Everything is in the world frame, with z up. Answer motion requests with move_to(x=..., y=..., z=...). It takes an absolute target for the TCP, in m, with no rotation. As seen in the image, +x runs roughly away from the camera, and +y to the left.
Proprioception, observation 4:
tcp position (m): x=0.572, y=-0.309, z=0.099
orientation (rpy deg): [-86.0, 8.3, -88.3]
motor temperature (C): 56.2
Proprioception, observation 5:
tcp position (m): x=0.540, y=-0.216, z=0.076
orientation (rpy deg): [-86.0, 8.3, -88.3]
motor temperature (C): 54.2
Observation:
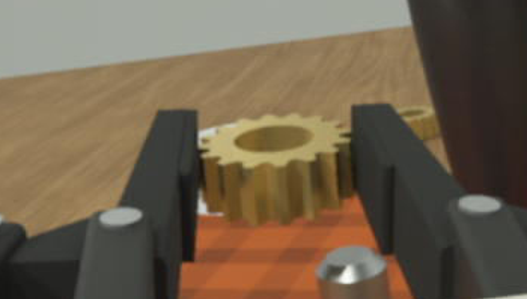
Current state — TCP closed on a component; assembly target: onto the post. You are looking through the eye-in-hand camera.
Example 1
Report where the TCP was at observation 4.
x=0.572, y=-0.309, z=0.099
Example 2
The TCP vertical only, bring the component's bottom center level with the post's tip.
move_to(x=0.540, y=-0.216, z=0.064)
